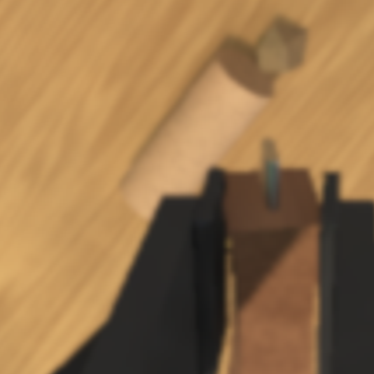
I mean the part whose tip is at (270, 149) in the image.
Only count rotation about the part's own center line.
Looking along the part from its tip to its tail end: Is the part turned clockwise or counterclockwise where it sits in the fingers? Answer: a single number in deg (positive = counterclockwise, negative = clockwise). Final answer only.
12
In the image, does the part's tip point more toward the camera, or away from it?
Toward
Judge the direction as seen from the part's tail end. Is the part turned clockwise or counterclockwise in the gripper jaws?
Clockwise
